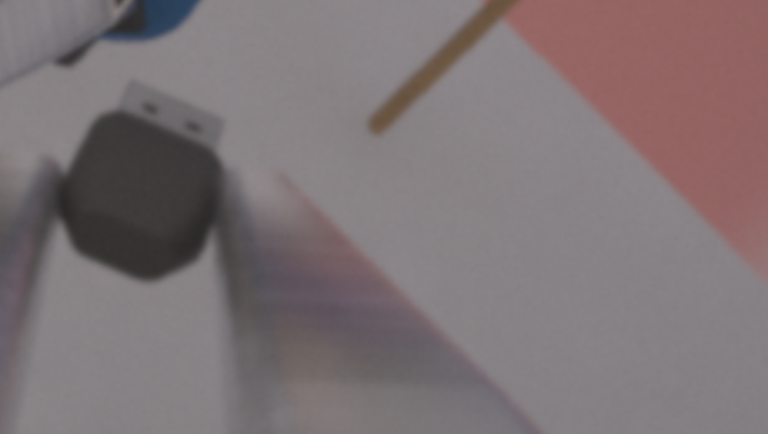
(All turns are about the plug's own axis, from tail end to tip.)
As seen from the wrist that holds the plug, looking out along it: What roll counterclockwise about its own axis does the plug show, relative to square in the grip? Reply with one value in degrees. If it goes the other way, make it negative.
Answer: -18
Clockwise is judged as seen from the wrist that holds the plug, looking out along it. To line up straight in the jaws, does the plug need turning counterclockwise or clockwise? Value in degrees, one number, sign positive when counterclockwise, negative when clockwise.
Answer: 18
